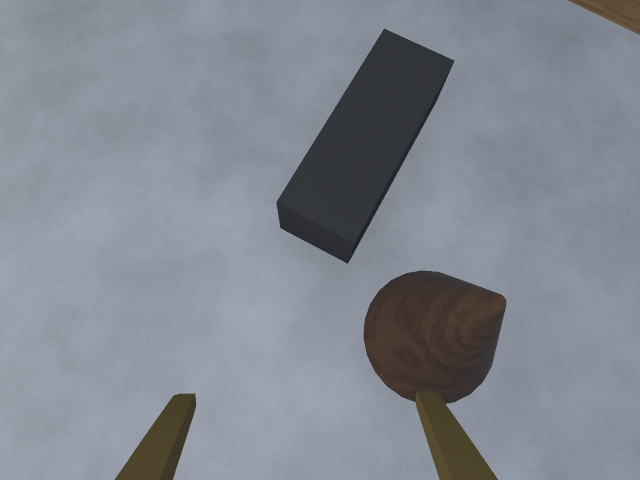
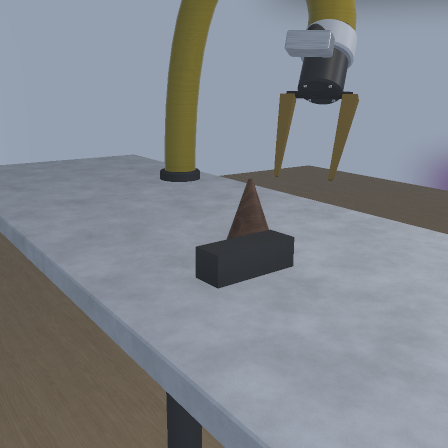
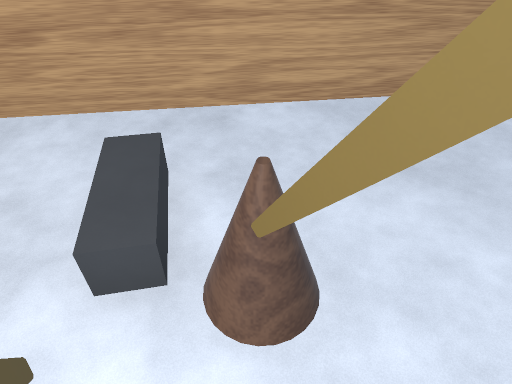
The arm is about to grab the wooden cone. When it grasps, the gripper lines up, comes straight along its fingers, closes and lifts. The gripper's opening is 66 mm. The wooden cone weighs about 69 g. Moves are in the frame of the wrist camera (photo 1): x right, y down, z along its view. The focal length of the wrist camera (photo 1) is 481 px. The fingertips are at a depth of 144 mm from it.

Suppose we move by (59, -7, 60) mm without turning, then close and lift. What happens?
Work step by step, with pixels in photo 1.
Open fingertips: (372, 336) and (526, 335)
Their height above the table: 38 mm
Way in: clear.
The fingers overlap it by 20 mm from their tips.
Width at the pads: 39 mm
Once gripped, the pads press on it about 25° from head-on.
Weight: about 69 g
Center of mass: (442, 328)
The pads can hold that.
Answer: It's held firmly, and lifts cleanly.

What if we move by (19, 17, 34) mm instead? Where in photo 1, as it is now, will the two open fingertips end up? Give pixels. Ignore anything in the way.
(270, 415) and (448, 414)

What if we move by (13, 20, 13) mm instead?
(246, 447) and (447, 444)

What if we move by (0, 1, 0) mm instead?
(195, 403) and (416, 401)

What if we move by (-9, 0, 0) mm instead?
(166, 399) and (387, 397)
